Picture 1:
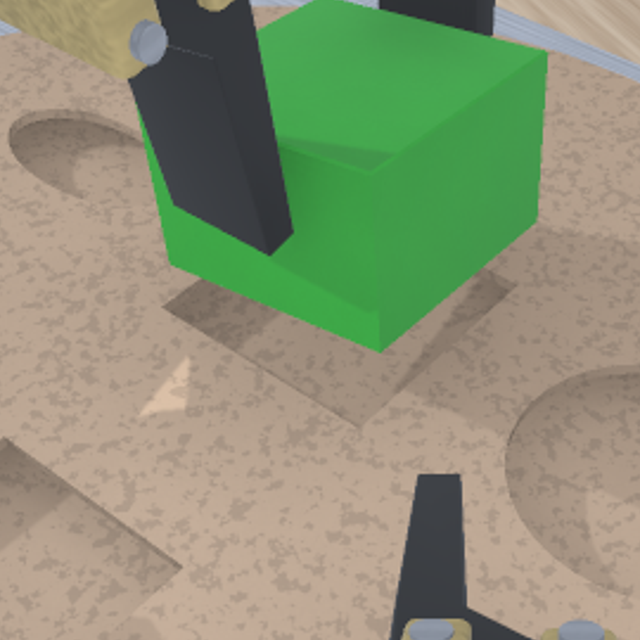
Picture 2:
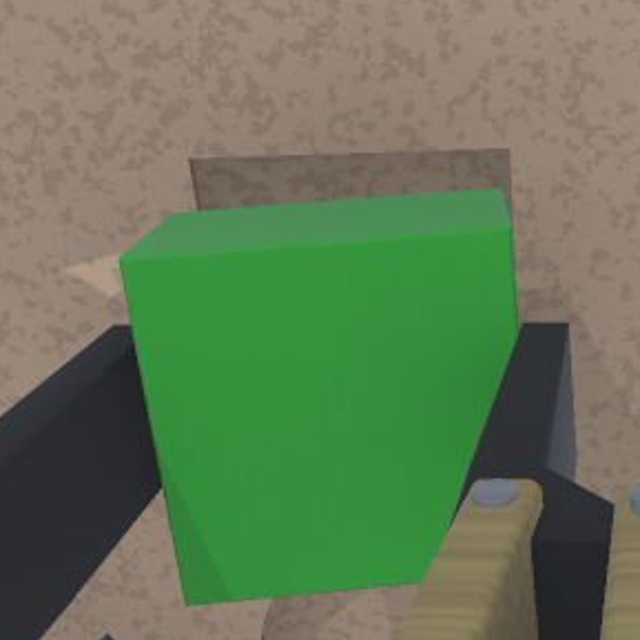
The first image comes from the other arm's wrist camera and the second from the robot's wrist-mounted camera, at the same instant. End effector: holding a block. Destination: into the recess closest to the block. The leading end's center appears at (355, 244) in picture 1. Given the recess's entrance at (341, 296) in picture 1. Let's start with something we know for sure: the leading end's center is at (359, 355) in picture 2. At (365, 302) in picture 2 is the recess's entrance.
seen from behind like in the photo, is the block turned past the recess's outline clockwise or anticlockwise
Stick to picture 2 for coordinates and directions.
anticlockwise

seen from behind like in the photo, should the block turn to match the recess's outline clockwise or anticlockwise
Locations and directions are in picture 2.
clockwise

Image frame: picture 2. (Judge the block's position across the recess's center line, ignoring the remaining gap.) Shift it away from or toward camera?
Toward

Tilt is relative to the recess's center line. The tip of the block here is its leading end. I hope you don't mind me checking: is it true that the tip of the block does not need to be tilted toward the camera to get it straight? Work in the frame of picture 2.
No
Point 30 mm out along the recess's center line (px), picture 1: (339, 162)
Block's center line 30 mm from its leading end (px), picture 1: (344, 84)
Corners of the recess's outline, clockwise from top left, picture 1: (161, 307), (327, 186), (518, 285), (359, 428)
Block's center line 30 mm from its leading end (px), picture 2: (342, 420)
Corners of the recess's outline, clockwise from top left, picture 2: (188, 158), (509, 148), (523, 430), (236, 441)
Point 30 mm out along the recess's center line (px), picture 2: (341, 380)
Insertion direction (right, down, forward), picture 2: [-0.04, -0.45, 0.89]
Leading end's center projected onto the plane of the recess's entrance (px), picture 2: (369, 320)
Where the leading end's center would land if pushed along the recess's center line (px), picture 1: (355, 302)

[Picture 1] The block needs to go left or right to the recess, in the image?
Left

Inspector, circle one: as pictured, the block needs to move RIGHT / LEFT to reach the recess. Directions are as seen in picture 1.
Left
